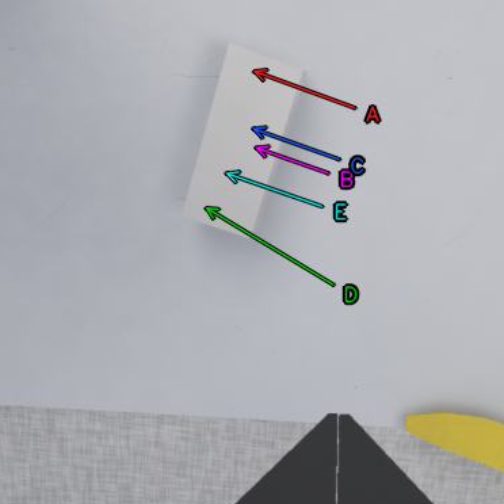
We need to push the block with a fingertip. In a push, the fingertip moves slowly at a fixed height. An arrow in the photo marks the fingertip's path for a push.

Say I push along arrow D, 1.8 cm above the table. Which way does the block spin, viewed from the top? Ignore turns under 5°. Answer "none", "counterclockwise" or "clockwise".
clockwise
